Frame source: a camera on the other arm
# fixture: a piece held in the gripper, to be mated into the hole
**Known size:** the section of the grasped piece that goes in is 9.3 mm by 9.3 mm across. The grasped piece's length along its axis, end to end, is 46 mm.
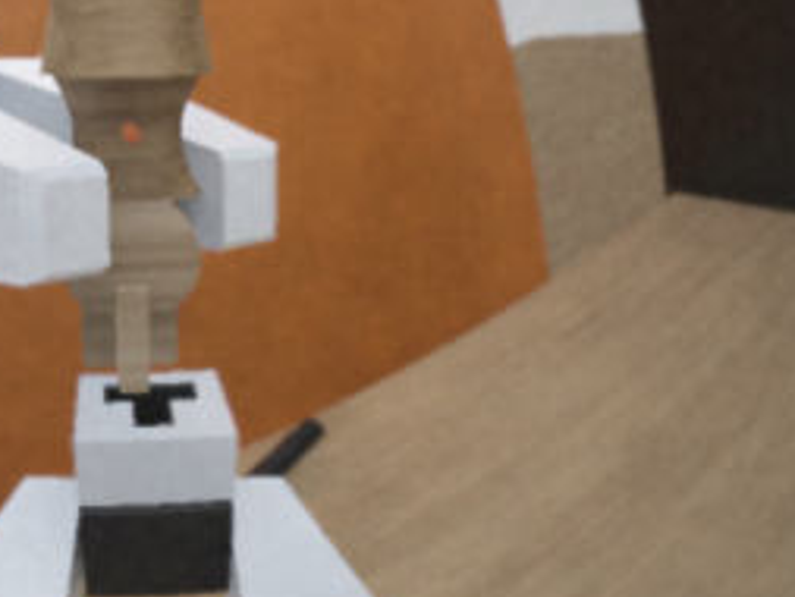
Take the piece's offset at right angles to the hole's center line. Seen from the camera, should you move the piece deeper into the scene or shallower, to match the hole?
Deeper
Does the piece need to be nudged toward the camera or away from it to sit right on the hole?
Away from it
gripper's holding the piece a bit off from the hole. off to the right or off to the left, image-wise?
to the left
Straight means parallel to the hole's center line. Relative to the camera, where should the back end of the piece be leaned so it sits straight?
Away from the camera
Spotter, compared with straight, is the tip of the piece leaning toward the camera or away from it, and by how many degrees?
Away from the camera, 3°
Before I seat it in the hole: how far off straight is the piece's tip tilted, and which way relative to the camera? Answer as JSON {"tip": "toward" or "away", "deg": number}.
{"tip": "away", "deg": 3}
